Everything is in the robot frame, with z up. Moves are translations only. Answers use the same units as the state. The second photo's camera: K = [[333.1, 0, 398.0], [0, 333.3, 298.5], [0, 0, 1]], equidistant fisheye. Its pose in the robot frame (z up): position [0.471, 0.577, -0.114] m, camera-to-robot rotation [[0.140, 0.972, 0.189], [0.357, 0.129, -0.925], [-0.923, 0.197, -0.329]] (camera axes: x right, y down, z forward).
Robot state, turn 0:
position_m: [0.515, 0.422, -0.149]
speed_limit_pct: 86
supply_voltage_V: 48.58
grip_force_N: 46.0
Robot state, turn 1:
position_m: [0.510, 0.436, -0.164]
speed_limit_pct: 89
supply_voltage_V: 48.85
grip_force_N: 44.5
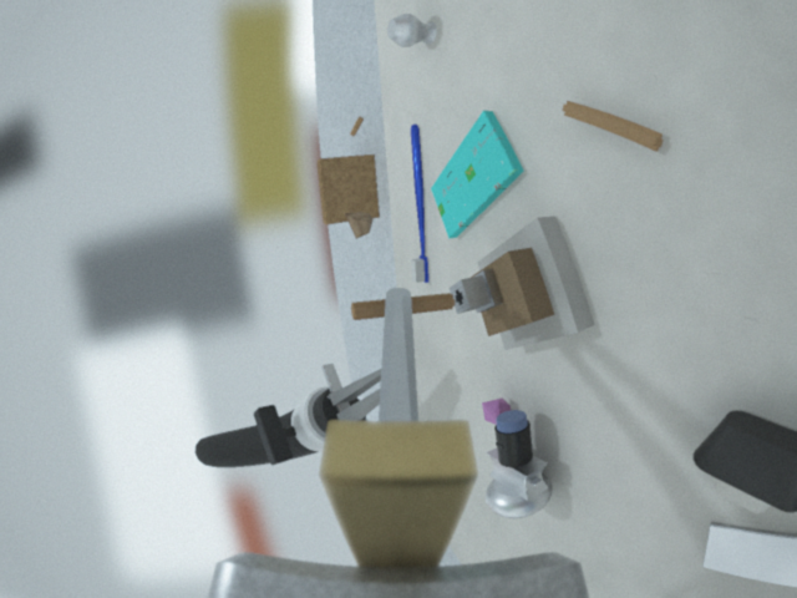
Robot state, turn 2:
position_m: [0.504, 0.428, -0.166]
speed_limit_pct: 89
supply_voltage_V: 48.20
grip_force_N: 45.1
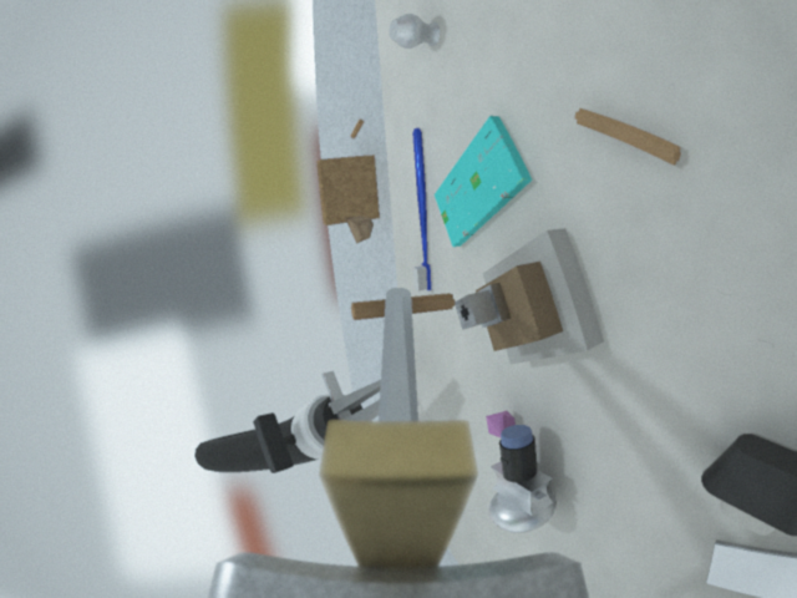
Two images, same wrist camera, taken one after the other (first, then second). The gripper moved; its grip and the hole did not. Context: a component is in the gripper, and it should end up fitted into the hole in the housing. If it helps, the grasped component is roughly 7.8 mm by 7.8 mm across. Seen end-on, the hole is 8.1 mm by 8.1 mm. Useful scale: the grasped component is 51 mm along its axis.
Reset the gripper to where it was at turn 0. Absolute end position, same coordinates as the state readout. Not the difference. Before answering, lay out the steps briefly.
Now at [0.504, 0.428, -0.166]
Move by [0.011, -0.006, 0.017]
x: 0.504 + 0.011 = 0.515
y: 0.428 - 0.006 = 0.422
z: -0.166 + 0.017 = -0.149
=> [0.515, 0.422, -0.149]

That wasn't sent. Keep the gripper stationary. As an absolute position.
[0.504, 0.428, -0.166]
